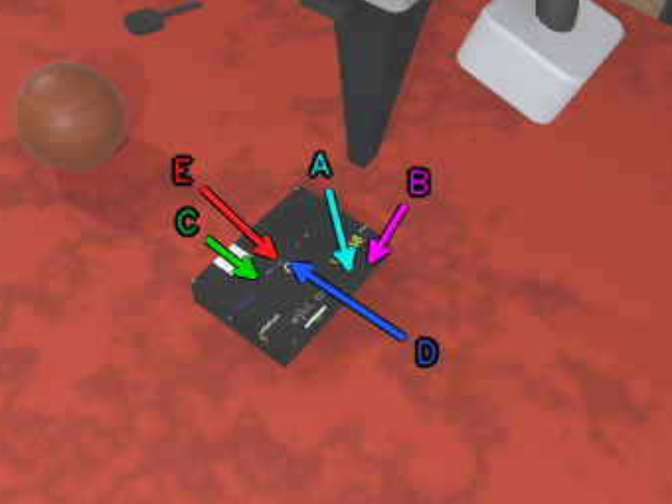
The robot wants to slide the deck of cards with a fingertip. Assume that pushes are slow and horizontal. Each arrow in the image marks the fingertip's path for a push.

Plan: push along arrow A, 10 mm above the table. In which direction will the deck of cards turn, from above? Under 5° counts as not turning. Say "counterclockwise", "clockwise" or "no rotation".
clockwise
